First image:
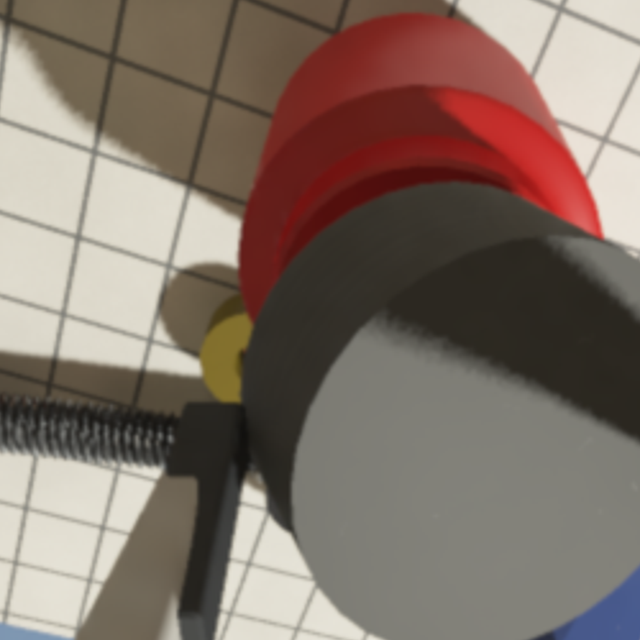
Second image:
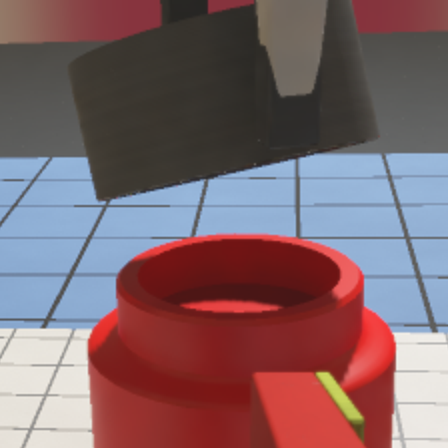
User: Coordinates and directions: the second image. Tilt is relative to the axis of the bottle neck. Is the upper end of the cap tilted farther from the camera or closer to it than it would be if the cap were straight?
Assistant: farther

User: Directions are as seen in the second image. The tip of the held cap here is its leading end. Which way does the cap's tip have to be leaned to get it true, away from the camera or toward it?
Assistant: Away

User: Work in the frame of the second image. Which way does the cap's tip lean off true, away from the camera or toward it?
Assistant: Toward

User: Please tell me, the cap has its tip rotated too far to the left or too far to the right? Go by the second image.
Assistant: Too far to the right.

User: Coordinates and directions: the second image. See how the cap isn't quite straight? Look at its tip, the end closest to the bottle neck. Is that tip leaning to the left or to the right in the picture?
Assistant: Right
